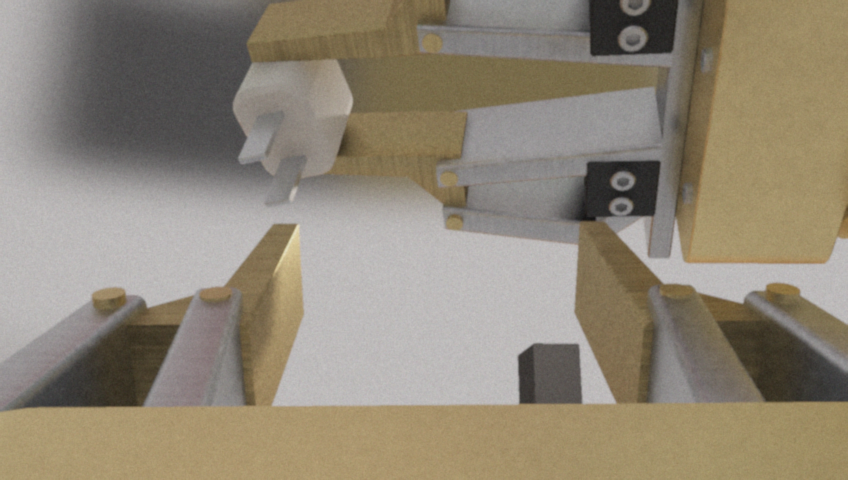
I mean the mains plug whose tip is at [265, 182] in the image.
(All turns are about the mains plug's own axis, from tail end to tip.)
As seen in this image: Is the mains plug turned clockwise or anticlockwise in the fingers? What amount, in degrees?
Anticlockwise, 11 degrees

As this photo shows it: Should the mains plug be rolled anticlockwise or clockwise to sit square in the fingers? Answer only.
Clockwise
